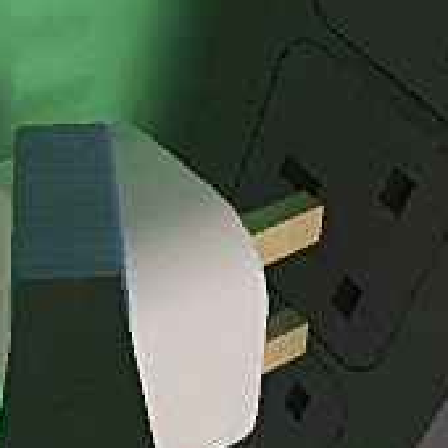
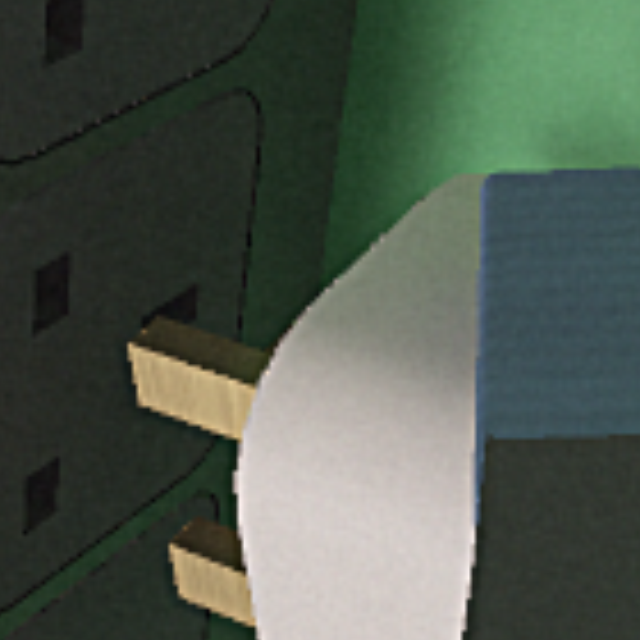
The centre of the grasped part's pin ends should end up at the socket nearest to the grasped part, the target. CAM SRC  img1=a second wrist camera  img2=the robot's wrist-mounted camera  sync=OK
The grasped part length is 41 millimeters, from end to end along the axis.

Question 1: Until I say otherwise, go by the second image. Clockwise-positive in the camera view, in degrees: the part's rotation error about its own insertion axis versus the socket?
-9°
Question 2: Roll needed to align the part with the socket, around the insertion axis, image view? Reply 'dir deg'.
cw 9
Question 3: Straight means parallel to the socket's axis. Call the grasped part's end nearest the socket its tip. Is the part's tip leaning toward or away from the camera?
It's leaning away from the camera.
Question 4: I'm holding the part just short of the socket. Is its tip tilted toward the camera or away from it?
Away from the camera.
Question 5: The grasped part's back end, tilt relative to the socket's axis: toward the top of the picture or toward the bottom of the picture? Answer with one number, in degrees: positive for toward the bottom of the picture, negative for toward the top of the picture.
-6
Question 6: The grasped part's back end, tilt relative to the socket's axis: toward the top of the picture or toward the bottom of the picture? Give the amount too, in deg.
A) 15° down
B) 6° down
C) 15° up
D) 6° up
D
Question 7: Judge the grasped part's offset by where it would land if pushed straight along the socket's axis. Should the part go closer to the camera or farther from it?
Farther
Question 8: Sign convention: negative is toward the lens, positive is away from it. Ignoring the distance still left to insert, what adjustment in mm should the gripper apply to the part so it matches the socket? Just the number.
1.9
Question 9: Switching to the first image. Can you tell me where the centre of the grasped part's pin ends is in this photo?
(265, 240)
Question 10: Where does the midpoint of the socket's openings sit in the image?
(329, 207)
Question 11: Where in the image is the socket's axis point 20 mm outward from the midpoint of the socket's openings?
(232, 237)
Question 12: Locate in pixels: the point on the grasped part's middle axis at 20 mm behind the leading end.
(157, 287)
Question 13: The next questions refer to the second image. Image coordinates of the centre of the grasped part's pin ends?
(232, 396)
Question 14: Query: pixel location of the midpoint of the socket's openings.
(117, 352)
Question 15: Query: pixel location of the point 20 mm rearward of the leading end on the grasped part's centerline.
(424, 464)
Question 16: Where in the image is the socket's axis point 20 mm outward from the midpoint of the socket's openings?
(296, 443)
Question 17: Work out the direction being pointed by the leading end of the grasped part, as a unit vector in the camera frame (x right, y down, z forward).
[-0.87, -0.26, 0.41]
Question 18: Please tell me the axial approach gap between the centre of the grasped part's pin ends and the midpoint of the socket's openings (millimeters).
13.2 mm
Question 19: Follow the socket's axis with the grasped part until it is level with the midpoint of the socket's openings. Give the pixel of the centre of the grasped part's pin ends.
(114, 336)
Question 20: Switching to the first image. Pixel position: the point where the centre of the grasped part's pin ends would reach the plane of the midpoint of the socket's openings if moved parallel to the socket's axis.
(328, 220)
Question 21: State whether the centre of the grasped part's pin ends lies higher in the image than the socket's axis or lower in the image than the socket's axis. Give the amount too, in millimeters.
Lower, 1.8 mm
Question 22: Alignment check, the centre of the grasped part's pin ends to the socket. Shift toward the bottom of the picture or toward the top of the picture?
Up
